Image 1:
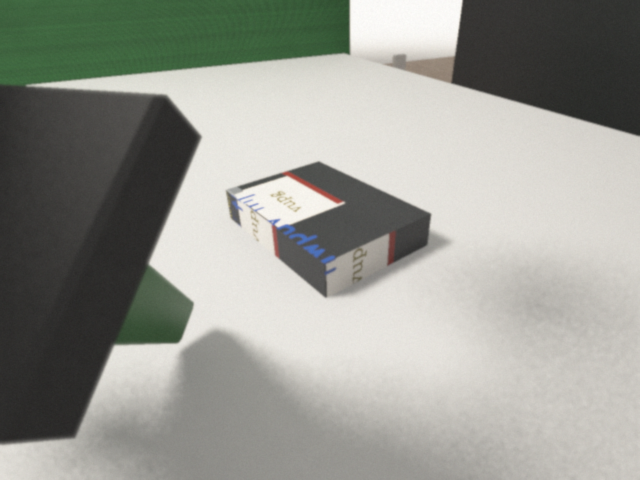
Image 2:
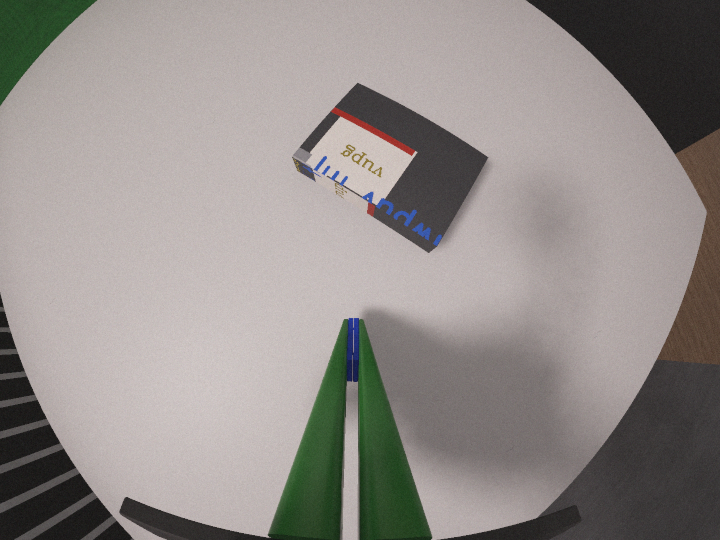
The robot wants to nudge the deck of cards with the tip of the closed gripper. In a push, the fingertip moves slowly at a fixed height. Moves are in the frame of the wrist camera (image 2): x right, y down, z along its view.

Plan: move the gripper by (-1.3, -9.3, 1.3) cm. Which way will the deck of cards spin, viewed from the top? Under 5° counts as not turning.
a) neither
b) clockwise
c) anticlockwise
b

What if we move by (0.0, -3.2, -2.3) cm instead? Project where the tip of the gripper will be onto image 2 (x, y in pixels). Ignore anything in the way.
(352, 255)

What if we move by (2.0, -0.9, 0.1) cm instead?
(398, 309)
